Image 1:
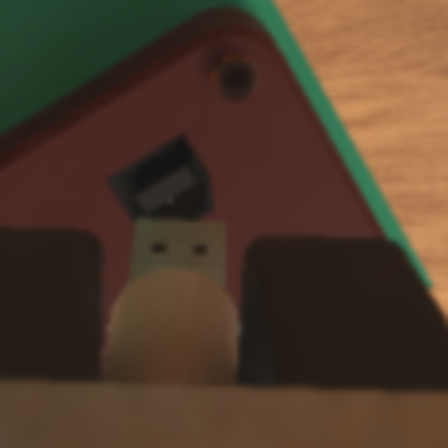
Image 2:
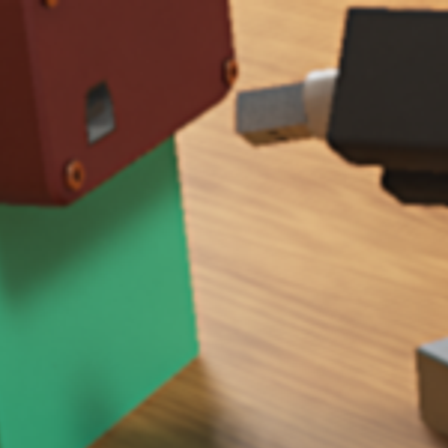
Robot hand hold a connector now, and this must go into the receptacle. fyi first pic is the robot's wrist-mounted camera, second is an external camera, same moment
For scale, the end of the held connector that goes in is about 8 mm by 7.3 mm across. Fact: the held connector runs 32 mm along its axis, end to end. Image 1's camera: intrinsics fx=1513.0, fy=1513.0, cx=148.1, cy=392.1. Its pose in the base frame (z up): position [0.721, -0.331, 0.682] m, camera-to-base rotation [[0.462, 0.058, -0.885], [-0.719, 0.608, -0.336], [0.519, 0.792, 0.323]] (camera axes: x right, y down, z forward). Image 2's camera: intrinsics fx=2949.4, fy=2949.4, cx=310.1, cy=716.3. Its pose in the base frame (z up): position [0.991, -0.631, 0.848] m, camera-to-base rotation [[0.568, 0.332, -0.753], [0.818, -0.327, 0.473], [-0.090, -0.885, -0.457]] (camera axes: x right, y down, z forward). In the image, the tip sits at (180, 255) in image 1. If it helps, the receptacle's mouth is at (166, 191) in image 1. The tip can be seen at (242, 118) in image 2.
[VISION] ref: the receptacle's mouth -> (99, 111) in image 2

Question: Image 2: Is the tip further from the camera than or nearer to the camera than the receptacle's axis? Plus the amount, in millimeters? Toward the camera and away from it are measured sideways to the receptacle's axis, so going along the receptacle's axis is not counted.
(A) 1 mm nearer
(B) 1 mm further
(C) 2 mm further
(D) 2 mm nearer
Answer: A
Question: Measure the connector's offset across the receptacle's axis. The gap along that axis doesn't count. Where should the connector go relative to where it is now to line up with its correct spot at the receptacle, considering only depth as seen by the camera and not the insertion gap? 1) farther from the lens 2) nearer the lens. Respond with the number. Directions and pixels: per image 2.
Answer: 1
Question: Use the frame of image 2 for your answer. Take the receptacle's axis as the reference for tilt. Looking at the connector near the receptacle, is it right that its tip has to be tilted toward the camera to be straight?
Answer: No
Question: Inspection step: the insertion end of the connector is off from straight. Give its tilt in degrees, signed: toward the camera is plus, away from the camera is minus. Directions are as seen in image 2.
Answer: 6.8°
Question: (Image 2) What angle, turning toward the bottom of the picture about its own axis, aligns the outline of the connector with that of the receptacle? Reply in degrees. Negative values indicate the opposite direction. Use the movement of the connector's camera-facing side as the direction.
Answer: 33.2
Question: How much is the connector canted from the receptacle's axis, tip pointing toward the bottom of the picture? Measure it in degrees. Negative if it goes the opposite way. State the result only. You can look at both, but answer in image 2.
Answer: 9.8
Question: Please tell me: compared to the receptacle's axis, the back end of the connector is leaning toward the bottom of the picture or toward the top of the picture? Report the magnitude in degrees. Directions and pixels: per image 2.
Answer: 9.8° up
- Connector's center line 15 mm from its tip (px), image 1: (173, 340)
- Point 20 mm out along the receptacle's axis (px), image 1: (172, 243)
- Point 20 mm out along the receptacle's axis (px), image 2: (209, 115)
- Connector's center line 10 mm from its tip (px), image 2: (301, 109)
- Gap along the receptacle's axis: 26 mm
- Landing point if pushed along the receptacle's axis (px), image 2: (97, 113)
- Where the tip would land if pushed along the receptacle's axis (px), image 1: (171, 186)
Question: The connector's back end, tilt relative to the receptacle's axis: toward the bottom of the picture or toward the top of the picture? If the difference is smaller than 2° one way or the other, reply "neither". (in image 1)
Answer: Down
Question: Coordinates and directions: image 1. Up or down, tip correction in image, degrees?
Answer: Down 11.1°
